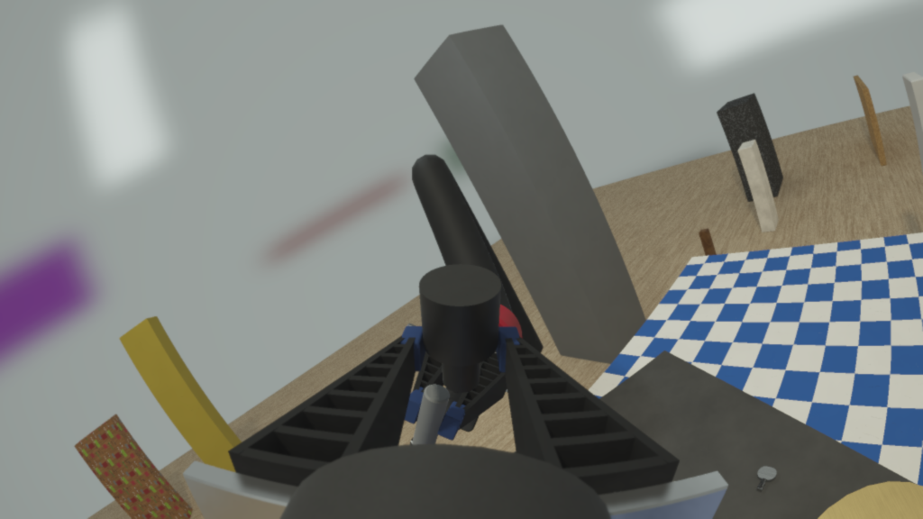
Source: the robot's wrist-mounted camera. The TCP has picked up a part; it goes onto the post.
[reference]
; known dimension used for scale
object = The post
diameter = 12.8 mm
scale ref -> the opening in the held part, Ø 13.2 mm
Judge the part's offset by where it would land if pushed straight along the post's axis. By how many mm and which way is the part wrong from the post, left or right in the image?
9.3 mm right
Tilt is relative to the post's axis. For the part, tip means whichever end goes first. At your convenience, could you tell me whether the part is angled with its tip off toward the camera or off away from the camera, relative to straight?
Away
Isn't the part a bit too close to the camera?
No
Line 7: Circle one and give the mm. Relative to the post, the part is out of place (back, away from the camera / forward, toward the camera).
Back, away from the camera, 2.0 mm
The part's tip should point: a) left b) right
a
